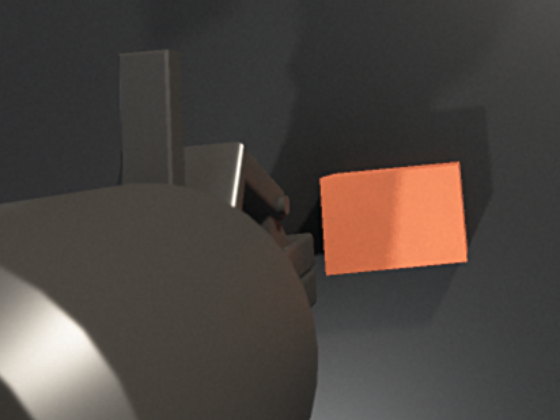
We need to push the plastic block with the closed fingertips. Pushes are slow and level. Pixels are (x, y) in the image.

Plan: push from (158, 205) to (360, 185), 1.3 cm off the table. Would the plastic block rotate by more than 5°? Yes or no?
Yes
